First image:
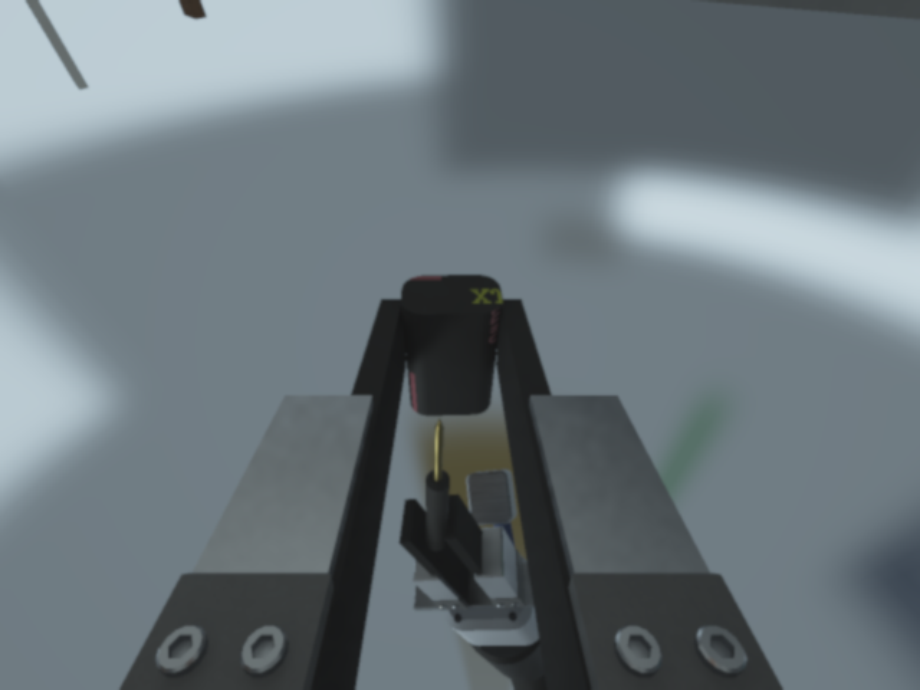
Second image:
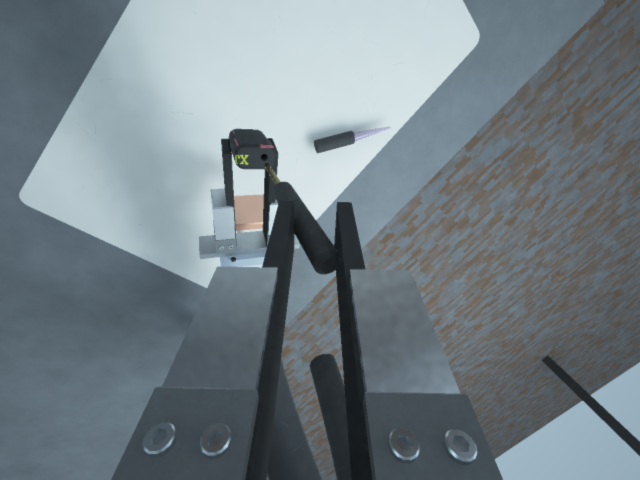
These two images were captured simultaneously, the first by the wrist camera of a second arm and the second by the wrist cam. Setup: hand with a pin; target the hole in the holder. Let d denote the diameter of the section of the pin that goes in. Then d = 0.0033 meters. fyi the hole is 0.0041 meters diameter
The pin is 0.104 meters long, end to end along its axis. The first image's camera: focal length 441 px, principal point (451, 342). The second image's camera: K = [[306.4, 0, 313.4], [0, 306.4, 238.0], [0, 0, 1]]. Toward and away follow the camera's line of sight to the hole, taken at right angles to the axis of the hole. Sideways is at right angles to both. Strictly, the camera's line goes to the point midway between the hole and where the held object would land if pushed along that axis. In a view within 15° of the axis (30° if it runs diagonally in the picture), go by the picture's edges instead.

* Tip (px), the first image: (439, 418)
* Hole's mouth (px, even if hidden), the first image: (435, 397)
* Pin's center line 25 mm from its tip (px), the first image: (438, 457)
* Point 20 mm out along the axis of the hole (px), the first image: (436, 431)
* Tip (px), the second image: (265, 163)
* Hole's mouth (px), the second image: (264, 157)
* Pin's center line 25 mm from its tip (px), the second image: (275, 178)
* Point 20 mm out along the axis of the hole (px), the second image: (270, 167)
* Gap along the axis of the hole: 11.9 mm
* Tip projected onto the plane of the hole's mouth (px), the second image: (262, 157)
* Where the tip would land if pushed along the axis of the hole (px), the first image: (439, 397)

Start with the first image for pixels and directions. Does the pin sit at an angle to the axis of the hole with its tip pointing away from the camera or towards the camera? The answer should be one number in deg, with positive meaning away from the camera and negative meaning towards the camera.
1

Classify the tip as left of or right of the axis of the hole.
Right

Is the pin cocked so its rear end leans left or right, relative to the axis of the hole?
Left
